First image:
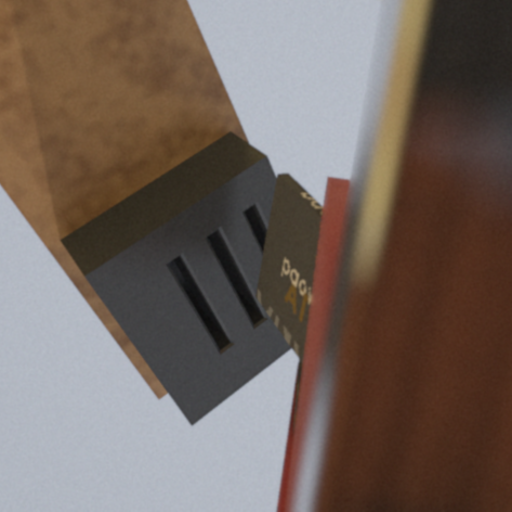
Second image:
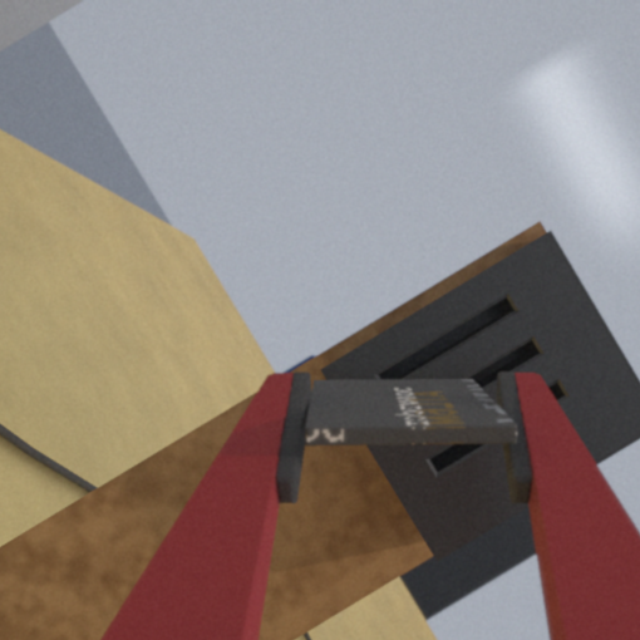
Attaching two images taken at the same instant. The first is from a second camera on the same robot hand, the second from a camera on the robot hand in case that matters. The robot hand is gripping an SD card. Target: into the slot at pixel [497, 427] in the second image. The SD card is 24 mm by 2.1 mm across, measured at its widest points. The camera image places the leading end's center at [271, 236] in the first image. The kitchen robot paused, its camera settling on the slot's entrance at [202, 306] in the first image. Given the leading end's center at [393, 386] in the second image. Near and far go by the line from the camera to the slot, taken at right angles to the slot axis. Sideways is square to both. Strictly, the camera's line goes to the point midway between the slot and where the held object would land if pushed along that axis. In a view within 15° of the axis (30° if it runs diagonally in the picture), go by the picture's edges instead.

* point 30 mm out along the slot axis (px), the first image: [289, 404]
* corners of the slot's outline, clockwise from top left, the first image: [168, 264], [181, 256], [232, 343], [221, 351]
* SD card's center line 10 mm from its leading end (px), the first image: [296, 266]
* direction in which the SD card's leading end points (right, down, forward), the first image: [-0.45, -0.44, 0.78]
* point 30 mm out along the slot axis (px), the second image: [530, 455]
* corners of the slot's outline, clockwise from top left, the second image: [429, 460], [558, 382], [566, 395], [437, 473]
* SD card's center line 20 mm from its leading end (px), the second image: [404, 413]
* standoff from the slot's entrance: 8 mm
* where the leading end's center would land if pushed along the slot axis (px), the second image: [393, 382]
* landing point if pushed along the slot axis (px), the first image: [248, 217]
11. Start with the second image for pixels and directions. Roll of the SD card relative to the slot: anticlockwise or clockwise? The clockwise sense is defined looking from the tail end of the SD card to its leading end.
clockwise
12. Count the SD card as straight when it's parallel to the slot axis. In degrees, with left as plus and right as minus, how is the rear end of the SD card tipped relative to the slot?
-3°
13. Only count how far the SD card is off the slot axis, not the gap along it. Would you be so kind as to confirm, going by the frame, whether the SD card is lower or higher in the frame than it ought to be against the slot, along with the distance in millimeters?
Higher, 7 mm
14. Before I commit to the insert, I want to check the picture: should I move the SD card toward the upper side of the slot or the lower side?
Move it toward the lower side in the picture.
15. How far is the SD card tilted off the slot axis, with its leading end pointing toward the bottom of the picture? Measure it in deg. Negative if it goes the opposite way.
-7
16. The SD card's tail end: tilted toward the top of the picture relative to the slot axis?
no
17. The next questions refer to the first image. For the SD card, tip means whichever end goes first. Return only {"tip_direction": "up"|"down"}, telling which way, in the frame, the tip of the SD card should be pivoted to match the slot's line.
{"tip_direction": "down"}
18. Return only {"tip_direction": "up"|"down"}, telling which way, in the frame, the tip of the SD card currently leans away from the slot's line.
{"tip_direction": "up"}
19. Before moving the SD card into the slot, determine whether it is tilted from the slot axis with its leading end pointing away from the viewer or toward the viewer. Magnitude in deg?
2° away
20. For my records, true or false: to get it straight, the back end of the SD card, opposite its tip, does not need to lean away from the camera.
False
